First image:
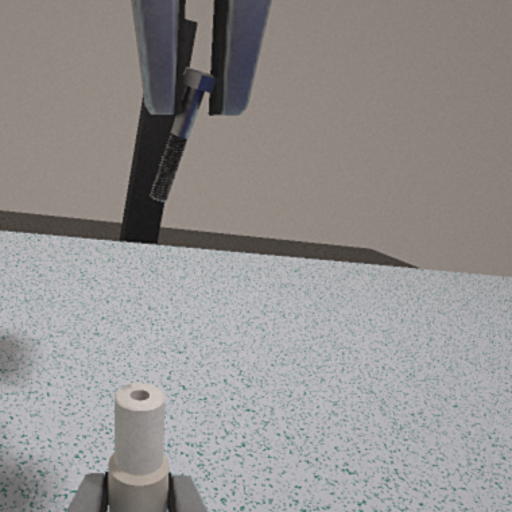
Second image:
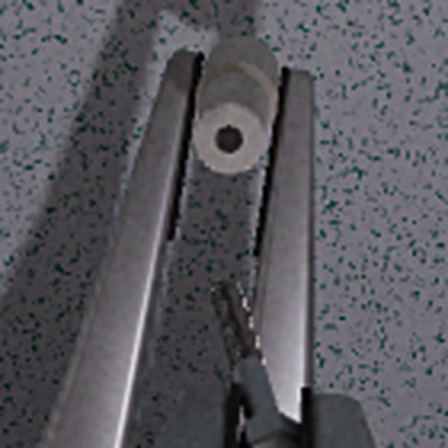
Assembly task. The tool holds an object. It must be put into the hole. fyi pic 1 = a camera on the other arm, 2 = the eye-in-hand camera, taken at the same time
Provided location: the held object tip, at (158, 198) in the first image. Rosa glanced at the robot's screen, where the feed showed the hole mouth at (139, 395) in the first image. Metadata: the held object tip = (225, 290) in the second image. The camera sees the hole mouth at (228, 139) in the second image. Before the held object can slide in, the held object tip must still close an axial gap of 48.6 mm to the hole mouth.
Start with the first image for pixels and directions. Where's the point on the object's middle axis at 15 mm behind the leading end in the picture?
(181, 131)

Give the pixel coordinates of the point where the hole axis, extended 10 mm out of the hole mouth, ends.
(140, 357)

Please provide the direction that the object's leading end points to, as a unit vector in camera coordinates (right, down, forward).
[-0.29, 0.88, 0.38]

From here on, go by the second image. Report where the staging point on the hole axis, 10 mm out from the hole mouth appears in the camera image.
(224, 161)

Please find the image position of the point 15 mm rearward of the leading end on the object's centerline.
(250, 376)

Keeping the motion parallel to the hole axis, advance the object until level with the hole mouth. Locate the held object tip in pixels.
(246, 151)

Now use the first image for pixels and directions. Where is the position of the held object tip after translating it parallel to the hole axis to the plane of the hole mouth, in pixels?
(153, 398)

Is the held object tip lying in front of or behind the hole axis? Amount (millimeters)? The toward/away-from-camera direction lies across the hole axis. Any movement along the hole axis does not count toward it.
in front, 1.4 mm

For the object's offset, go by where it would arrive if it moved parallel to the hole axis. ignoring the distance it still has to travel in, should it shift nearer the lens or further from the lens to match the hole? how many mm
further from the lens, 1.4 mm

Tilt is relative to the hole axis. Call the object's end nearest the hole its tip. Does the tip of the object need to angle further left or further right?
Further right

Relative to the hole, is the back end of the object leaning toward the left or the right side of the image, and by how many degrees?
Toward the right side, 17 degrees

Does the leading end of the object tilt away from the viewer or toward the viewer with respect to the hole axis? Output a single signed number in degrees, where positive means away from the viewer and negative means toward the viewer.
9

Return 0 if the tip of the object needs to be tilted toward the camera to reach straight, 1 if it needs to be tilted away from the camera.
0

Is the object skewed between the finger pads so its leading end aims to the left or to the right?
left

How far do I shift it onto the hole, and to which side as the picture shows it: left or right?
3.2 mm to the left

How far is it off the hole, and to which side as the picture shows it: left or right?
3.2 mm to the right

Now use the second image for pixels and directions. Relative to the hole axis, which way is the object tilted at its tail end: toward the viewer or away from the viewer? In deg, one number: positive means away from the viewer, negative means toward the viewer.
9
